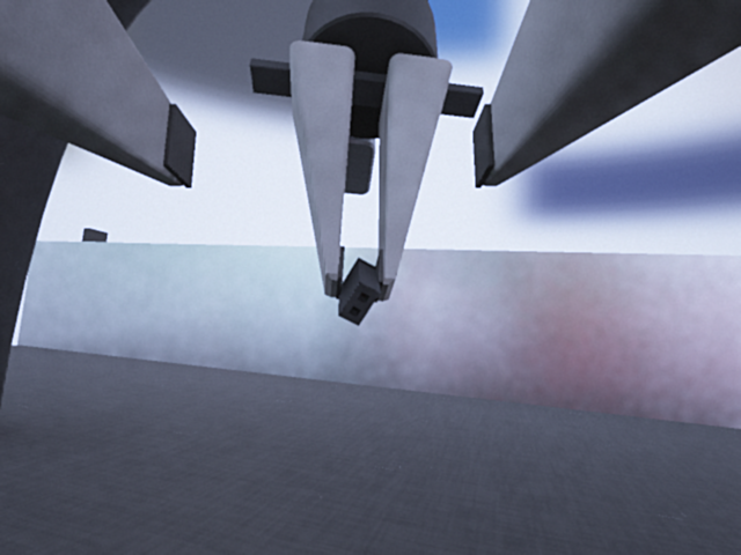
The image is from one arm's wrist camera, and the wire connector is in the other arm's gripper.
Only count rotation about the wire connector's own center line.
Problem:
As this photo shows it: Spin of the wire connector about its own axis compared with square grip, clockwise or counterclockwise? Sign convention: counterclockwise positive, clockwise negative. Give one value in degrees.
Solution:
-25
